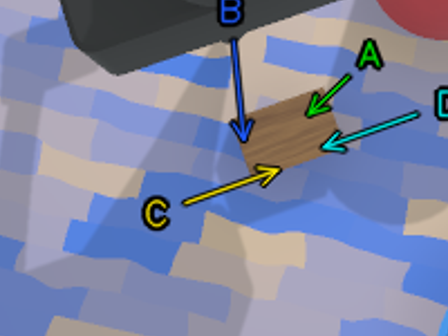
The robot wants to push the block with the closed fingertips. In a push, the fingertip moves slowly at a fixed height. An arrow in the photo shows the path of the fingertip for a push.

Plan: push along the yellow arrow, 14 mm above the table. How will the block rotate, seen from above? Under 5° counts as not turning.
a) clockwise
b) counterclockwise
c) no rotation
b

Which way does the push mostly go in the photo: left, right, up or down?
right
